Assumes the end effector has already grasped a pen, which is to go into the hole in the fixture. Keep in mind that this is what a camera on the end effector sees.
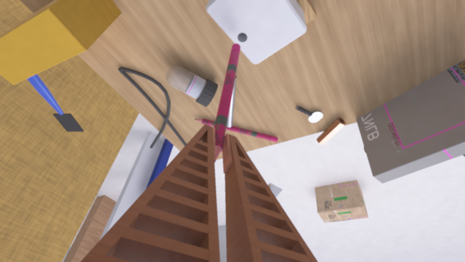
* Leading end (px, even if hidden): (236, 46)
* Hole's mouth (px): (242, 37)
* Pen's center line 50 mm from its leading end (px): (229, 80)
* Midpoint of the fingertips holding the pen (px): (218, 135)
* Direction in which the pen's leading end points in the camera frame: [0.11, -0.73, 0.68]
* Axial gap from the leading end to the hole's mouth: 12.0 mm
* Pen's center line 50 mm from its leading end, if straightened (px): (229, 80)
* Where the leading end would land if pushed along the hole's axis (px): (237, 40)

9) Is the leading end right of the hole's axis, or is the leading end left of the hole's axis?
Left

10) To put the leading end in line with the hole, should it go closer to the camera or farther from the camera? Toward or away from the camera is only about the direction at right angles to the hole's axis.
Closer

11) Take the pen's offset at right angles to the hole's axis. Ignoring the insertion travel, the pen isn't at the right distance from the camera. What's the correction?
Bring it closer to the camera.
